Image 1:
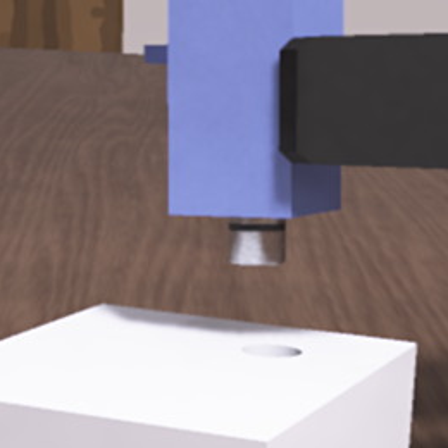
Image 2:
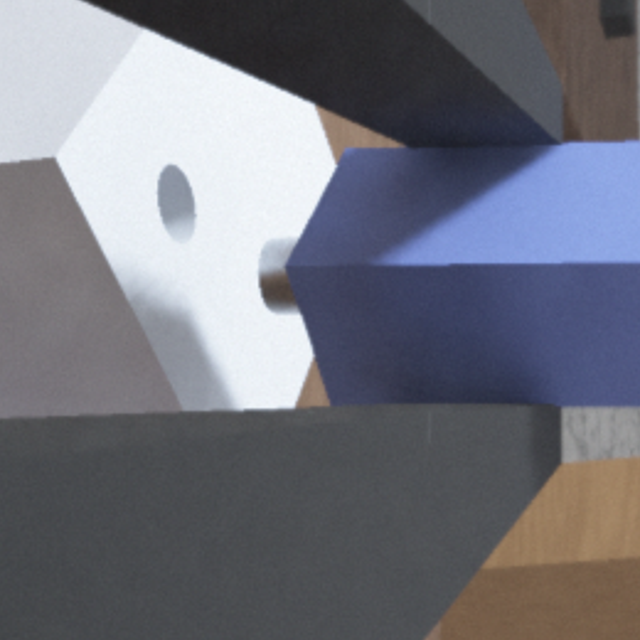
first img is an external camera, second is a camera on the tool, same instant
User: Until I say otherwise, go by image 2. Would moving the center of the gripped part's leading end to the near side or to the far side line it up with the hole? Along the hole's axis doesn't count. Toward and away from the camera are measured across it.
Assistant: far side

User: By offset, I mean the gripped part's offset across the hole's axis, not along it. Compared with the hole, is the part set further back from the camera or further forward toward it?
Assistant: Further forward

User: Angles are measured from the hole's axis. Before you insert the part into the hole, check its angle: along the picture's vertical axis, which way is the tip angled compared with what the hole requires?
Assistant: Up

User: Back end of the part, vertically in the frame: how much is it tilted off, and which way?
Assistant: 5°, down
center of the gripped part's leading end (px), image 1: x=256, y=262
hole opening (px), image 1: x=272, y=350
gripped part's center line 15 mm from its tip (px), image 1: x=257, y=137
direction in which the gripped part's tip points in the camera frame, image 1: [0.00, 0.98, 0.22]
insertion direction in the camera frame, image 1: [-0.05, 0.95, 0.30]
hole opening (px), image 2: x=177, y=204
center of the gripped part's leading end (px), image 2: x=273, y=276
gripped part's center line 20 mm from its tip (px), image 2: x=487, y=273
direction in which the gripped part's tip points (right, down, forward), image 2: [-0.99, 0.00, 0.13]
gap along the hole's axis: 9.4 mm
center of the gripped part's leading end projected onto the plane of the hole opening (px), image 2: x=176, y=286
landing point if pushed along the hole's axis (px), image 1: x=253, y=336

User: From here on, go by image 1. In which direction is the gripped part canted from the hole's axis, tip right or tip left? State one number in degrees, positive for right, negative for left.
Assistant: 2

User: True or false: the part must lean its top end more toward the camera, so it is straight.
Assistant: True
